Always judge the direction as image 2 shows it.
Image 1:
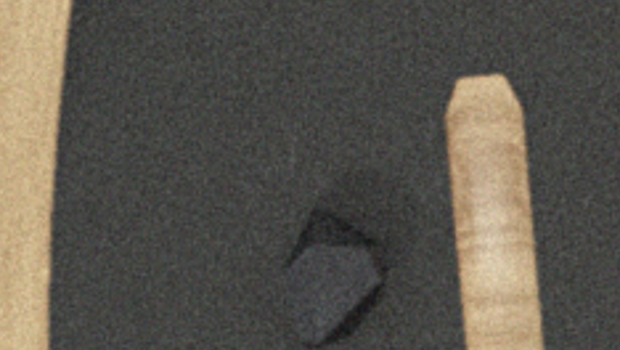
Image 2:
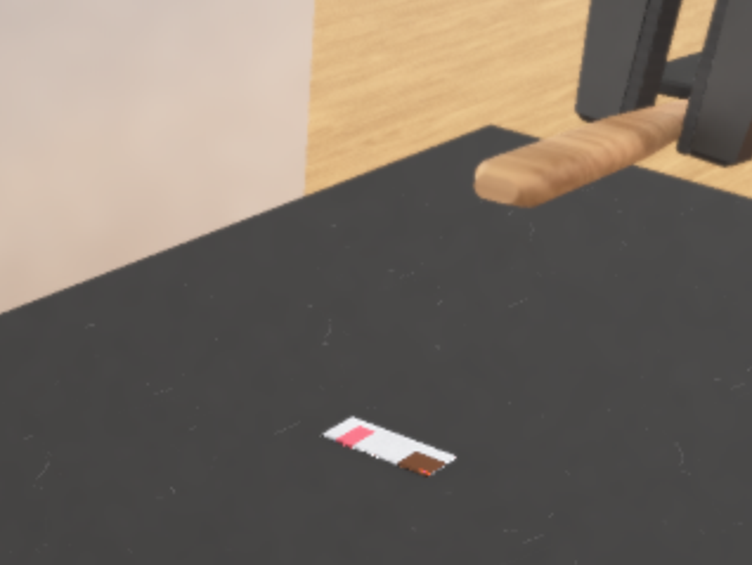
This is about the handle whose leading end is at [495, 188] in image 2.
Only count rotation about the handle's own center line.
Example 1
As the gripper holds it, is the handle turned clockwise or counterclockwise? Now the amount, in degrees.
4° counterclockwise
